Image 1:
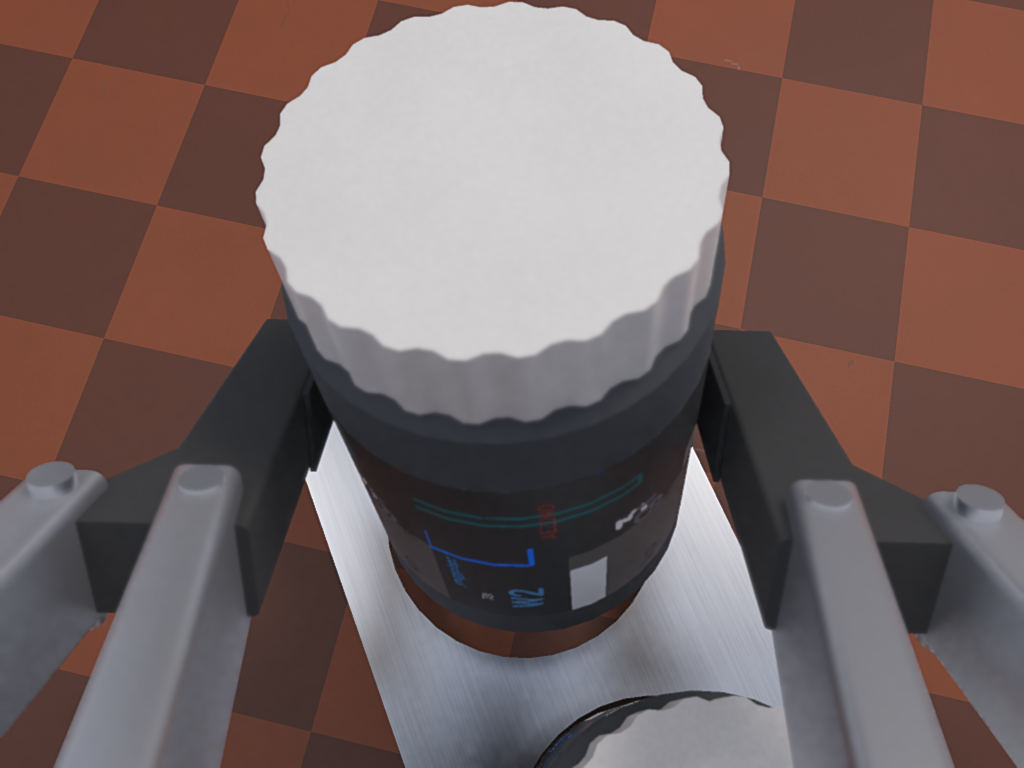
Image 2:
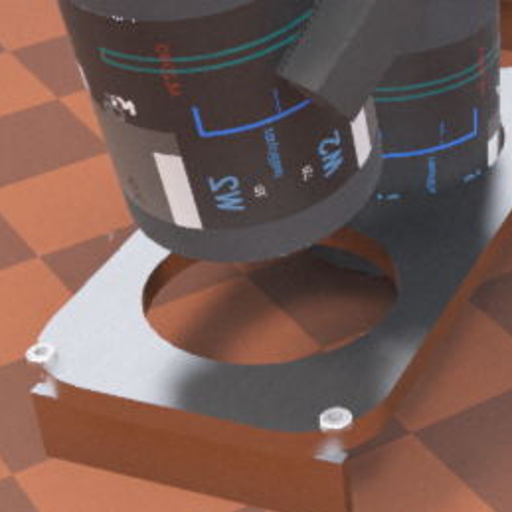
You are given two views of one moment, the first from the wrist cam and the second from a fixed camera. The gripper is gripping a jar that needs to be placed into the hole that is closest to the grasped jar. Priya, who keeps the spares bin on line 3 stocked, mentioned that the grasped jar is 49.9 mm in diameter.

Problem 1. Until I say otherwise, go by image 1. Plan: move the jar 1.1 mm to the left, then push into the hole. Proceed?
Not yet. Tilt the jar's back end 4 degrees to the right and 11 degrees toward the bottom of the picture, pivoting on its lower end. Then make that move, and guide it straight in.
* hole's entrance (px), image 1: (522, 518)
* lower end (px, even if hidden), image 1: (531, 491)
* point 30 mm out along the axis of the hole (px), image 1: (525, 480)
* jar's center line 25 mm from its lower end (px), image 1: (522, 421)
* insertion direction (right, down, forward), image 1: [-0.01, 0.34, 0.94]
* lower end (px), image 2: (255, 179)
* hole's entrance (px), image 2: (270, 286)
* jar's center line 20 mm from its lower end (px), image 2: (234, 95)
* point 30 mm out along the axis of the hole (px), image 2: (254, 154)
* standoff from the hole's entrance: 24.1 mm
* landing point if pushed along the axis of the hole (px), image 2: (268, 283)
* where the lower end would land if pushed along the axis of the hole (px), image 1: (528, 520)
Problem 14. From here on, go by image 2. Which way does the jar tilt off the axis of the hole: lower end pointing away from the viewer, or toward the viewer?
away
